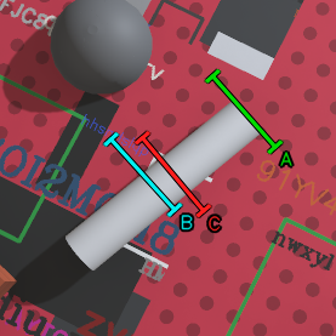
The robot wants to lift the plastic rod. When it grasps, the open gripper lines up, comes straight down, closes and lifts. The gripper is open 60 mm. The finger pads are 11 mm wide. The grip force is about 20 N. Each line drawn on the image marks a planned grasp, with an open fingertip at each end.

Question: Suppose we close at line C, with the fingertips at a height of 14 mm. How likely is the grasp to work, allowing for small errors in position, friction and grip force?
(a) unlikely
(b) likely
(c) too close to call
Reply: b
